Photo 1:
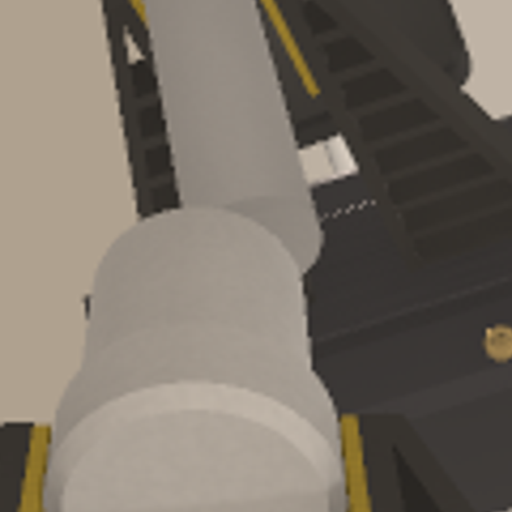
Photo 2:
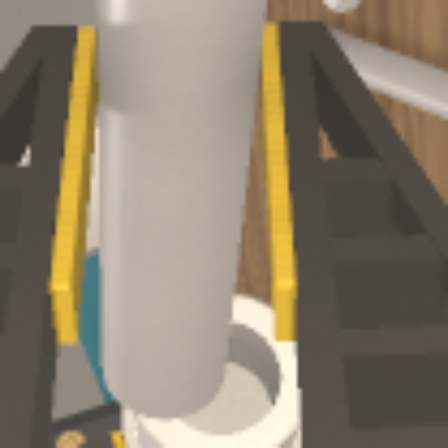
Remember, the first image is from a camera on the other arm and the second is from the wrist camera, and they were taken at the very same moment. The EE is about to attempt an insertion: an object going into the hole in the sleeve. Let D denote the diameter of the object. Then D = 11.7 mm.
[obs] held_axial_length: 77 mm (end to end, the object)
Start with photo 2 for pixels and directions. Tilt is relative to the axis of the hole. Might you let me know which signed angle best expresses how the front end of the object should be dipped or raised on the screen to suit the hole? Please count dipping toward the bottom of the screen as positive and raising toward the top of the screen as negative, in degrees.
-16.1°

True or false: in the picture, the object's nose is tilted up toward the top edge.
False

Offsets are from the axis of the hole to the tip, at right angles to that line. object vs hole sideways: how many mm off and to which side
5.5 mm, left

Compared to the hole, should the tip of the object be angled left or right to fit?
Right.

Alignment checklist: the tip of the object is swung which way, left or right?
left

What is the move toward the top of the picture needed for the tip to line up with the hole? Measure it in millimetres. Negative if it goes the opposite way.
0.3
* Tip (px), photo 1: [256, 247]
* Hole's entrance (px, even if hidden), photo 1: [197, 299]
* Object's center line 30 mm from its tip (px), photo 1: [210, 51]
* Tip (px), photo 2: [163, 366]
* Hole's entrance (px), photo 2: [220, 377]
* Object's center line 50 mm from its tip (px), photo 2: [180, 26]
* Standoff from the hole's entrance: 5.9 mm
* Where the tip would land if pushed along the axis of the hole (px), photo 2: [164, 378]
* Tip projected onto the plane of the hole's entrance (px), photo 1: [258, 280]
